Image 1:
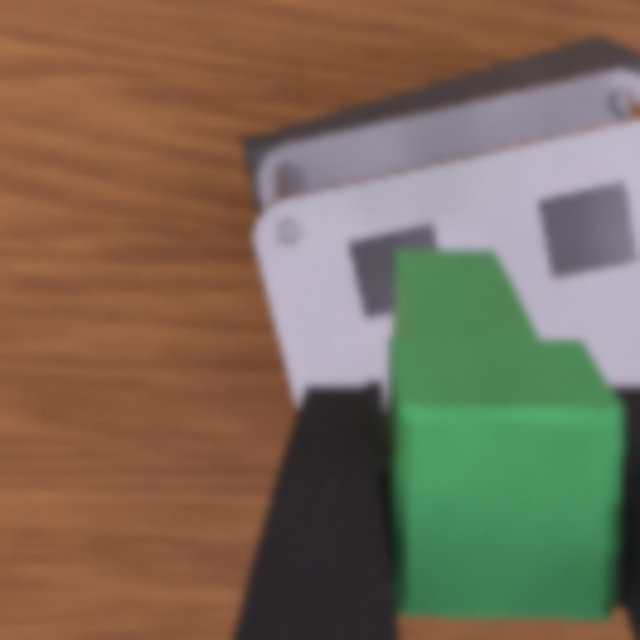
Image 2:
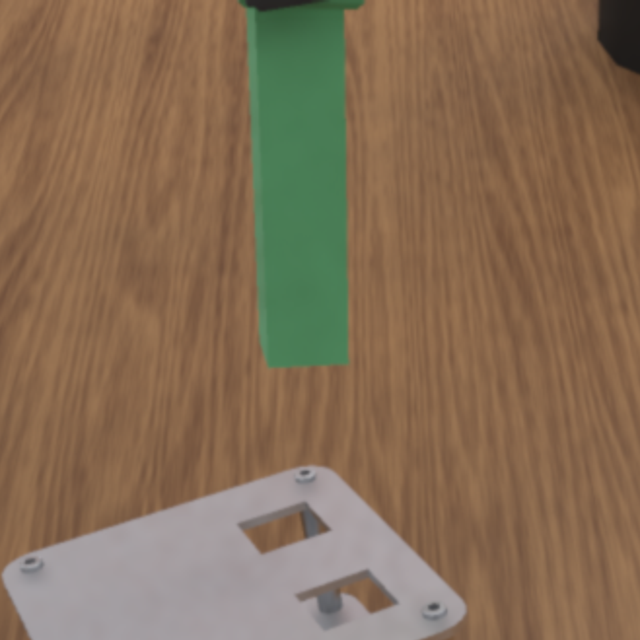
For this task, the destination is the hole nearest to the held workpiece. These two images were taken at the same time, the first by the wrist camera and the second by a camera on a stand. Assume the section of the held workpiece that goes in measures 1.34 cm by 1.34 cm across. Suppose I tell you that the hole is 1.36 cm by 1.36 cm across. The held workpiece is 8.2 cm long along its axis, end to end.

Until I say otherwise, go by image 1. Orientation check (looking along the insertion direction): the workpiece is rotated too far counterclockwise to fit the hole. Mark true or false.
False
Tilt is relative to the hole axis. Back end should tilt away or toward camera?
away
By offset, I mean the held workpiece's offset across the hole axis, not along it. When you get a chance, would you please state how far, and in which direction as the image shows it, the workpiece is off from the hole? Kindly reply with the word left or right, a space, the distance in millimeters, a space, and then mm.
right 5.5 mm
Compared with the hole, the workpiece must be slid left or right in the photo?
Left
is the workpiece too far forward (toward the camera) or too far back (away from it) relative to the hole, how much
too far forward, 8.1 mm
